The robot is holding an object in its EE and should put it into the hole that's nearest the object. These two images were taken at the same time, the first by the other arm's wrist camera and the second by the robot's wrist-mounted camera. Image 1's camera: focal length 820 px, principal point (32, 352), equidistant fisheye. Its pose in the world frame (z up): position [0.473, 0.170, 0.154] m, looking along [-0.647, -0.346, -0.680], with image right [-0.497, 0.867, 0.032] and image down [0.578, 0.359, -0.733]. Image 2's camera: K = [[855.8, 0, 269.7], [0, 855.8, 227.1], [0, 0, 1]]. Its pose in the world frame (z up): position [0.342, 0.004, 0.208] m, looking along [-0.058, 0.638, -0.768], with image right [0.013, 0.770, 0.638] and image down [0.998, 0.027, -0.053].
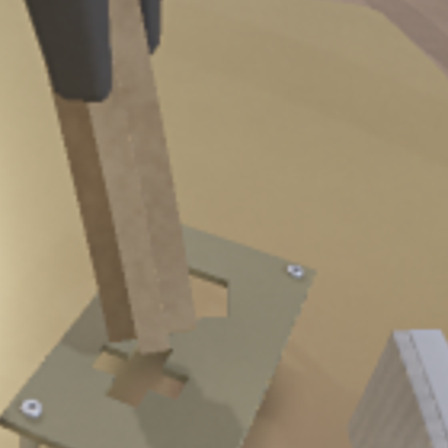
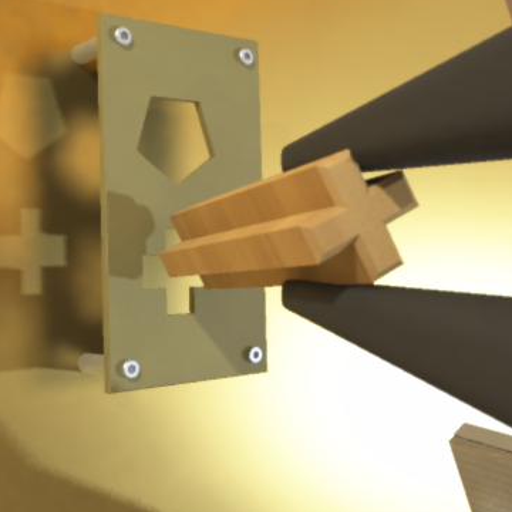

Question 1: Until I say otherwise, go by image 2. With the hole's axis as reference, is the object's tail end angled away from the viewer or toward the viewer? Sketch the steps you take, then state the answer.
If it were straight, the object would be seen about 35° from end-on
It's seen about 17° from end-on
Its tail end leans 35 - 17 = 18° toward the viewer, so its tip points away from the viewer
Final answer: toward
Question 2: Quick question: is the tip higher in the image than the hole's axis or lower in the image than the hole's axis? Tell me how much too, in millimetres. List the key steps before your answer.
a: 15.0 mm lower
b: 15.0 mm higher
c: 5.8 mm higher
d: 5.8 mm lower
Tip at (197, 247), hole at (180, 270)
Gap along the axis ≈ 8.0 mm
Pushed straight in, it lands at (179, 248)
Its miss has a component of 22.3 px toward the top of the picture
Scale that way ≈ 3.86 px/mm
Offset = 22.3 / 3.86 = 5.8 mm
Final answer: c
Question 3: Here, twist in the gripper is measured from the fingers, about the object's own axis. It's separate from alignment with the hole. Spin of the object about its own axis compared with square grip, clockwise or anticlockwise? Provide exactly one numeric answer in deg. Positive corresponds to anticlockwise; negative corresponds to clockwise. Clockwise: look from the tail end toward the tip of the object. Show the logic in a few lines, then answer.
Across its tip, its midline runs from (181, 215) to (213, 279)
Square in the fingers, that would run from (196, 212) to (198, 283)
So it's rolled about 26° anticlockwise
Final answer: 26
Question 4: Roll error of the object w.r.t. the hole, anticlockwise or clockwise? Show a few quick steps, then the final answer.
Across its tip, its midline runs from (181, 215) to (213, 279)
Matched to the hole, that would run from (196, 212) to (198, 283)
So it's rolled about 26° anticlockwise
Final answer: anticlockwise
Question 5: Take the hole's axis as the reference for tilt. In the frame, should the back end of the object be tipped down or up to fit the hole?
down
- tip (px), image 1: (153, 331)
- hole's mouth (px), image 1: (139, 371)
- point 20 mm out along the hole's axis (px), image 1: (150, 305)
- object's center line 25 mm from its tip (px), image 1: (134, 235)
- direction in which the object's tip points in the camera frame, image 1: [0.23, 0.82, 0.52]
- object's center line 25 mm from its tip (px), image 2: (229, 241)
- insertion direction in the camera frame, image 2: [-0.64, 0.05, 0.77]
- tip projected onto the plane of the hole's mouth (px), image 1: (148, 356)
